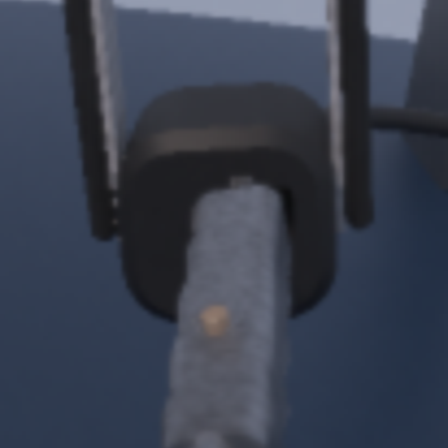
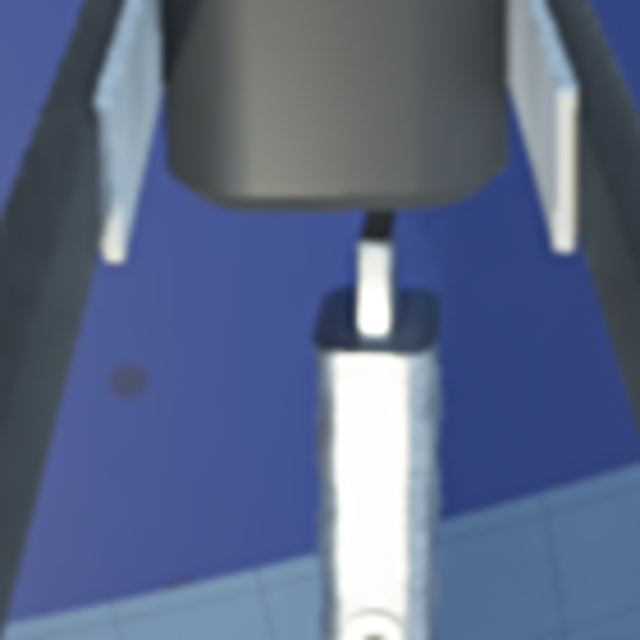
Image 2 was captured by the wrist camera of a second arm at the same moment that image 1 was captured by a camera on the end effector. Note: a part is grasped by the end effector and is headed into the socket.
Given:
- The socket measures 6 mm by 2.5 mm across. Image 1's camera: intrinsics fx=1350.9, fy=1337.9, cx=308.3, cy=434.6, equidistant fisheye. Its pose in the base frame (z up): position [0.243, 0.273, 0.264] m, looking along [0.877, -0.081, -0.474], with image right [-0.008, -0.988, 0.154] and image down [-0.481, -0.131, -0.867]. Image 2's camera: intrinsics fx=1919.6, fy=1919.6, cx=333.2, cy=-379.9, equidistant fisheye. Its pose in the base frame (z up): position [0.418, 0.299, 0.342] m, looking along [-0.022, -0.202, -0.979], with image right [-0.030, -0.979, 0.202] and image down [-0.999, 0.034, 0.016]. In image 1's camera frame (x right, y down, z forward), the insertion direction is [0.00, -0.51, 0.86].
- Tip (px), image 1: [246, 200]
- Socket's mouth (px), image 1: [281, 214]
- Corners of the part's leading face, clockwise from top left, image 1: [230, 177], [251, 173], [262, 222], [241, 225]
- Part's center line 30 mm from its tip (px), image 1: [232, 359]
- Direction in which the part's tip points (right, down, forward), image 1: [0.00, -0.59, 0.80]
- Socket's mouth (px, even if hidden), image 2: [424, 170]
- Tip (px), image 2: [377, 225]
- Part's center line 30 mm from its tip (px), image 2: [379, 571]
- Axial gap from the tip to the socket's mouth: 2.9 mm
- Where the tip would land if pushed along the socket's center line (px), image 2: [376, 186]
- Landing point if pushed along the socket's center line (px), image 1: [247, 190]
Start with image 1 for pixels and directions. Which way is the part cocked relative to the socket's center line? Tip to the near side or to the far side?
Near side
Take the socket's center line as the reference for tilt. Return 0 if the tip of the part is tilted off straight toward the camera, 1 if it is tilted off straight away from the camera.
0
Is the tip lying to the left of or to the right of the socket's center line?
Left
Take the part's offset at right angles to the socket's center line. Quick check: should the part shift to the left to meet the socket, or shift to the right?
It should shift to the right.
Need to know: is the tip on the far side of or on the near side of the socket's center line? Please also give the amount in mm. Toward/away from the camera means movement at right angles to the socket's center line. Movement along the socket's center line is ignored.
Near side, 2.4 mm
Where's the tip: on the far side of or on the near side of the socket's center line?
Near side
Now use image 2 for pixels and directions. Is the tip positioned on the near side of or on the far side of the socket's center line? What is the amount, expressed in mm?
Near side, 3.0 mm
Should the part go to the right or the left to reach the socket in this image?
The right
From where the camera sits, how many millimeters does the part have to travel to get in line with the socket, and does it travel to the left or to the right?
3.3 mm, to the right
